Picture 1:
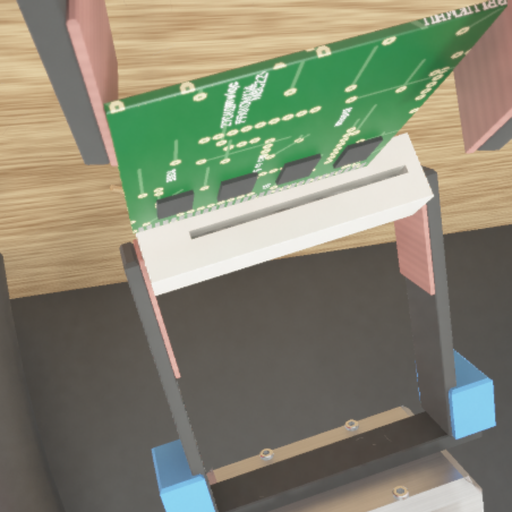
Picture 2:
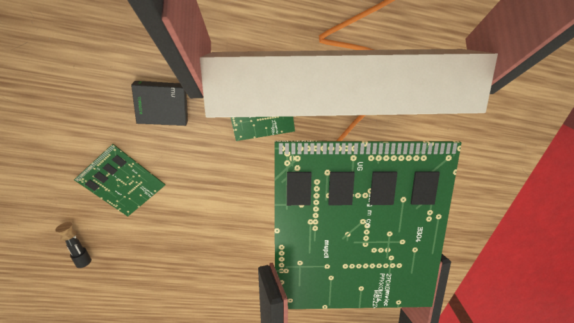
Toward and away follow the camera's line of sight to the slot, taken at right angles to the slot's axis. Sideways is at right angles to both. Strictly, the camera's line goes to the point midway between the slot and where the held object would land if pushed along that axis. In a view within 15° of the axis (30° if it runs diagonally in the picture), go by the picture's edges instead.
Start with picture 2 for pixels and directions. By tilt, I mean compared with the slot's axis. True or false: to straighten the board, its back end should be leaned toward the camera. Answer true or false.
false

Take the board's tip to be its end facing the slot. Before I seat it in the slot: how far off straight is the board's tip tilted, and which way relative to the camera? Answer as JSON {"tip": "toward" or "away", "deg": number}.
{"tip": "away", "deg": 2.9}

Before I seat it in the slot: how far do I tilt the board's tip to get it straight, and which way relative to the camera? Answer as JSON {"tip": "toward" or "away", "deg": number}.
{"tip": "toward", "deg": 2.9}

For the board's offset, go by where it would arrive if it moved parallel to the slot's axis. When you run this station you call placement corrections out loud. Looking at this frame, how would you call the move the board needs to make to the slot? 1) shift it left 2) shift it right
1

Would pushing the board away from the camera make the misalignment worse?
Yes
